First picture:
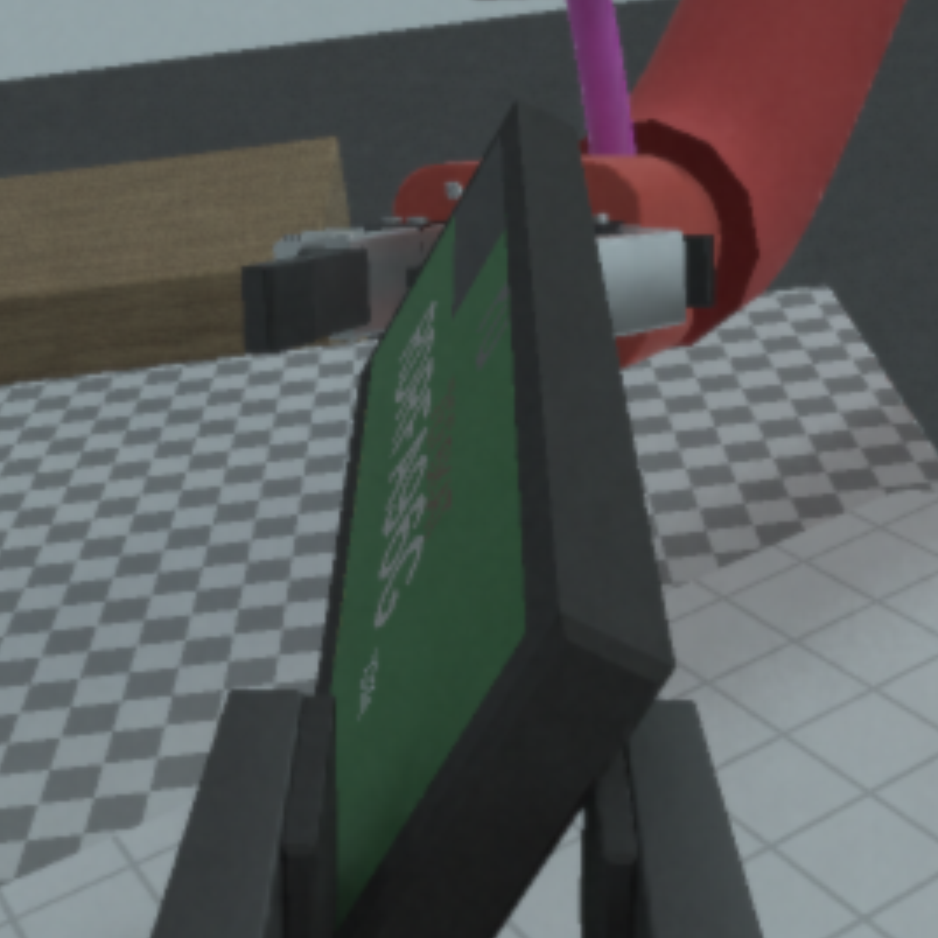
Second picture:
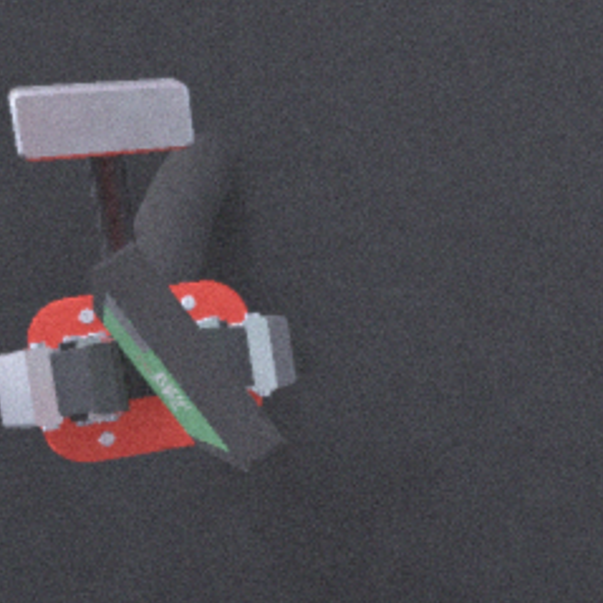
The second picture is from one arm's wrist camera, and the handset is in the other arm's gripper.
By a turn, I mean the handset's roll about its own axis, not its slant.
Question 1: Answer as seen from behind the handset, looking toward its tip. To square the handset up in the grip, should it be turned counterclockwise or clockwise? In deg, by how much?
counterclockwise, 27 deg
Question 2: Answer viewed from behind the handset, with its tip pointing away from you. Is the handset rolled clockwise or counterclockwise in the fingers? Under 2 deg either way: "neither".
clockwise
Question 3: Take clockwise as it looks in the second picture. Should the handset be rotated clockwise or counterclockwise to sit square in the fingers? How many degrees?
clockwise, 27 deg
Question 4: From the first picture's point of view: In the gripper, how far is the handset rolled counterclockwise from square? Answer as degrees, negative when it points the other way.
-27
